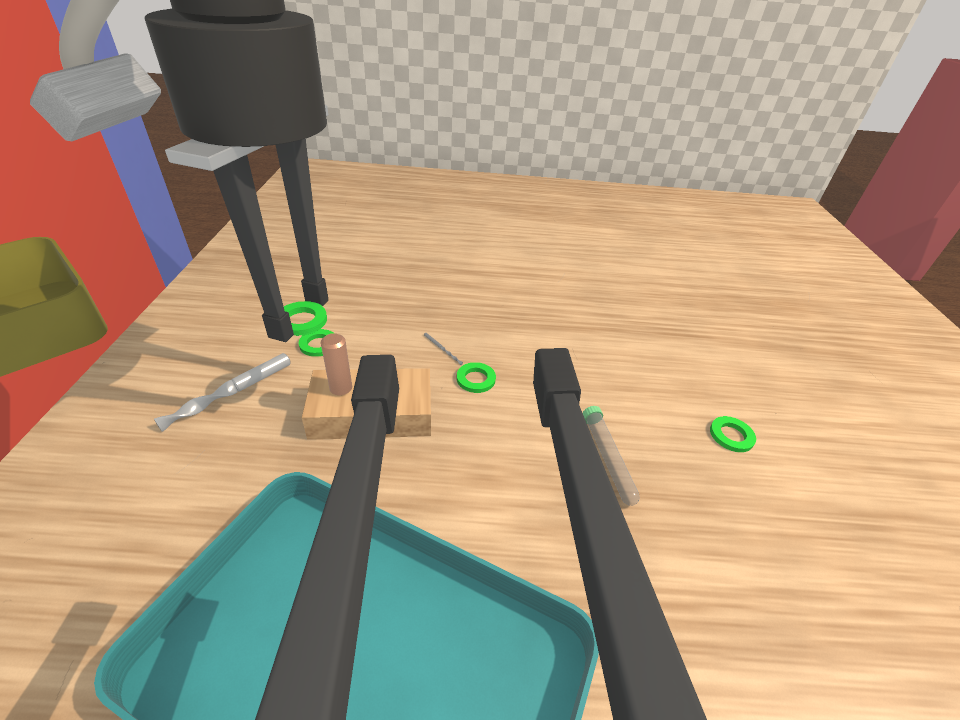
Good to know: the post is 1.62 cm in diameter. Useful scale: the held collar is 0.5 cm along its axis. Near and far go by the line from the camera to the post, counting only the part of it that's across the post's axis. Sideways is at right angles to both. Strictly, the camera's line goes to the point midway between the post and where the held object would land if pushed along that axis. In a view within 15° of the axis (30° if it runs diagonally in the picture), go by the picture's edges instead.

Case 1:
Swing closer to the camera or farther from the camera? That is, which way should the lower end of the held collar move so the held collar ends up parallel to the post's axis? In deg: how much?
0°

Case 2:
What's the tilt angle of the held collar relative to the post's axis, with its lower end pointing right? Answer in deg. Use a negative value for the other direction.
0

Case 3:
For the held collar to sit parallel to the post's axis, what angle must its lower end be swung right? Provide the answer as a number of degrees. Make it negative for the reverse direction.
0

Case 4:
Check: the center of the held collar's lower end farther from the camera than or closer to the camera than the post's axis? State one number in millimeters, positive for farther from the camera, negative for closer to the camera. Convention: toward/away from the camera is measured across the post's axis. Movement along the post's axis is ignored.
15.0

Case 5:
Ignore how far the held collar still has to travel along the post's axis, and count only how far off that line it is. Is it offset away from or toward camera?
Away

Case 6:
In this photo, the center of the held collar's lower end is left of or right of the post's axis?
Left

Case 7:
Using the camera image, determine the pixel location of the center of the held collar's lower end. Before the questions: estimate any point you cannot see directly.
[301, 320]

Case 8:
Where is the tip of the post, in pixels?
[332, 339]

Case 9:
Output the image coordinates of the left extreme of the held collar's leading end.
[276, 324]

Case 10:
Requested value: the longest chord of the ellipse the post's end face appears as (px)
19 px

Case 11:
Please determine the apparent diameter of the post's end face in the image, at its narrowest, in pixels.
11 px

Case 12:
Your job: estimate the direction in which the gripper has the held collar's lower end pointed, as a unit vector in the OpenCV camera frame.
[-0.07, 0.75, 0.65]

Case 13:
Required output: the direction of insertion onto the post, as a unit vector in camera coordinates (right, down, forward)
[-0.06, 0.75, 0.66]

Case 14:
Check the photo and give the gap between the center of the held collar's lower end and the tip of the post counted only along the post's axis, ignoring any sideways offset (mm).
7.6 mm

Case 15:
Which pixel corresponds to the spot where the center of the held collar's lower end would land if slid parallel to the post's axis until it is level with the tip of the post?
[303, 329]
